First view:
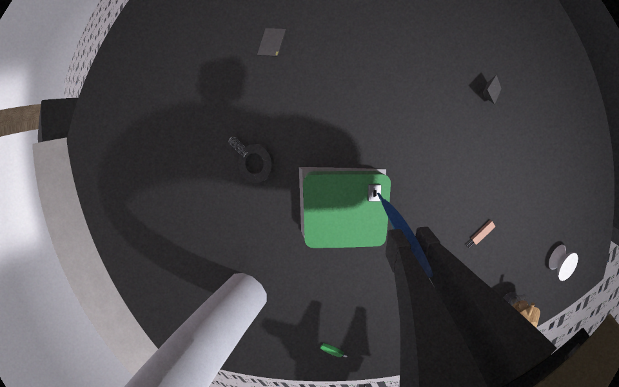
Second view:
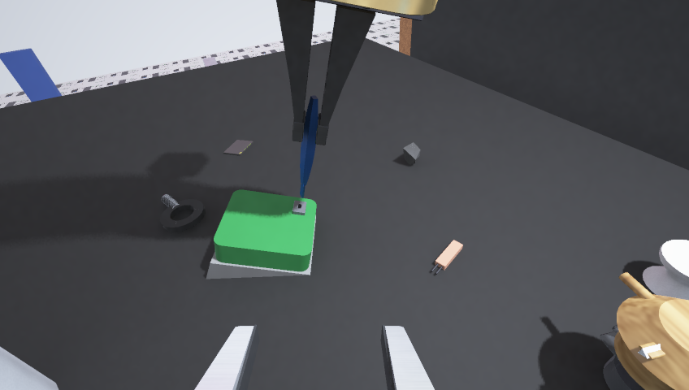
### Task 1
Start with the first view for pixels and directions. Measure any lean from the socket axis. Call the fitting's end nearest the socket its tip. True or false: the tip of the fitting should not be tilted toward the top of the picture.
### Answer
True

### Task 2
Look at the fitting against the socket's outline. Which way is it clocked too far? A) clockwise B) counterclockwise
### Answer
B
